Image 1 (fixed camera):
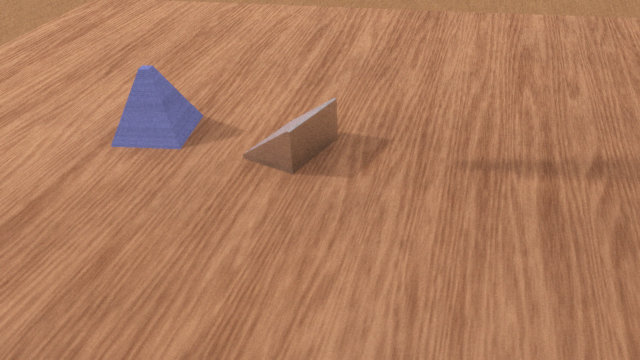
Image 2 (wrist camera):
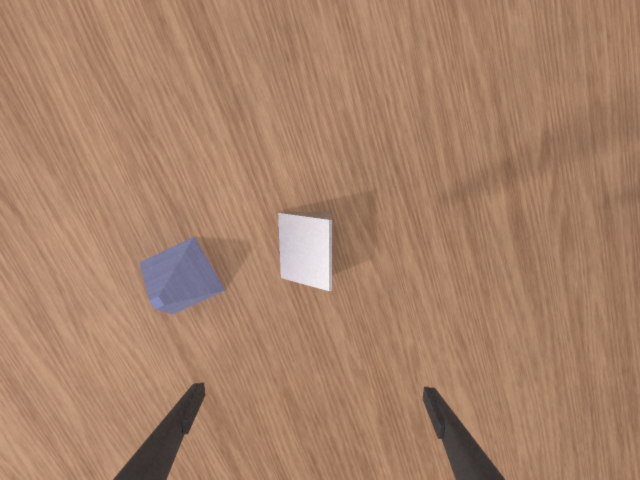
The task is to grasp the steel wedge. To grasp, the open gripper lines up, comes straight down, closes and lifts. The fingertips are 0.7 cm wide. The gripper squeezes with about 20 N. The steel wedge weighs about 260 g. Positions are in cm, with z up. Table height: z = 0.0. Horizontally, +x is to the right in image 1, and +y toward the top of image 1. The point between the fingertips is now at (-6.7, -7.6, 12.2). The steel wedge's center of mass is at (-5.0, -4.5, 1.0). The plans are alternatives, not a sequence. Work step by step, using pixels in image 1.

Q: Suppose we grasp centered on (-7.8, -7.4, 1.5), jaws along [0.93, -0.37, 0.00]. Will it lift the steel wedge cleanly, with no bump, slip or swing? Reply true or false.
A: Open fingertips: (176, 141) and (328, 167)
Their height above the table: 1.5 cm
Way in: clear.
Between the pads: nothing. They close 0.6 cm to the side of it.
Answer: false

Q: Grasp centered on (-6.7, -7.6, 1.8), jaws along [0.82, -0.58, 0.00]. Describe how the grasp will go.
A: Open fingertips: (204, 129) and (337, 173)
Their height above the table: 1.8 cm
Way in: clear.
Between the pads: nothing. They close 0.5 cm to the side of it.
Answer: The fingers miss it, and close on air.
